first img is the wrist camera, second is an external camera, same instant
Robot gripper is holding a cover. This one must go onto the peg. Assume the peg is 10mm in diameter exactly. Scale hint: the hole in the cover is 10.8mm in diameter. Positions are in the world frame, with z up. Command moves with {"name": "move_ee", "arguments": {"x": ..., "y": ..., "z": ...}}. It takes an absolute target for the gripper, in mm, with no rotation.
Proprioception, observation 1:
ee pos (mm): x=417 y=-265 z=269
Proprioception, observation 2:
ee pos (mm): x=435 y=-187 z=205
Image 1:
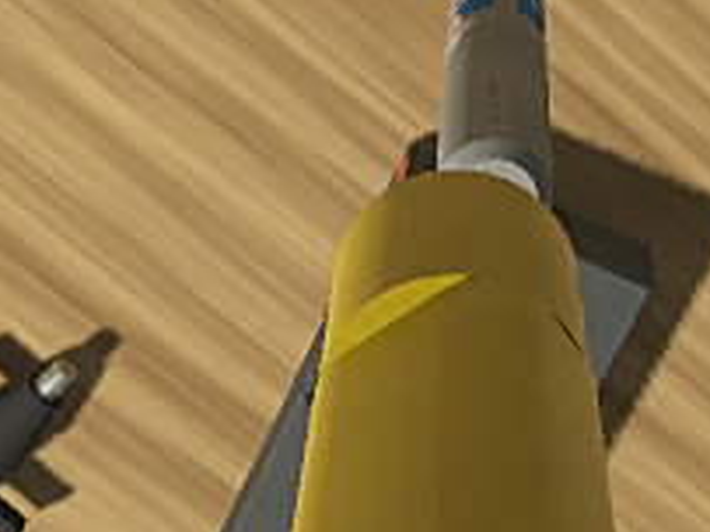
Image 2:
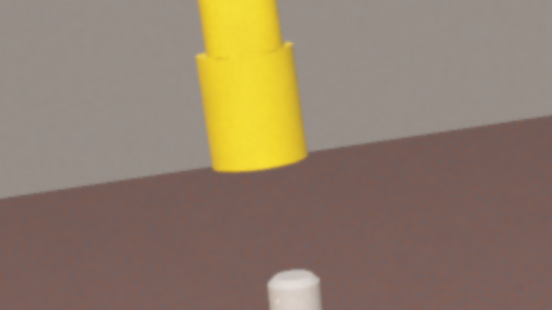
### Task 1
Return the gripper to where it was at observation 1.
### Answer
{"name": "move_ee", "arguments": {"x": 417, "y": -265, "z": 269}}

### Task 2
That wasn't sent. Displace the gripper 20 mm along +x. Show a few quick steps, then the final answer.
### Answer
Now at x=435 y=-187 z=205
Move by x=20 y=0 z=0
x: 435 + 20 = 455
y: -187 + 0 = -187
z: 205 + 0 = 205
=> {"name": "move_ee", "arguments": {"x": 455, "y": -187, "z": 205}}
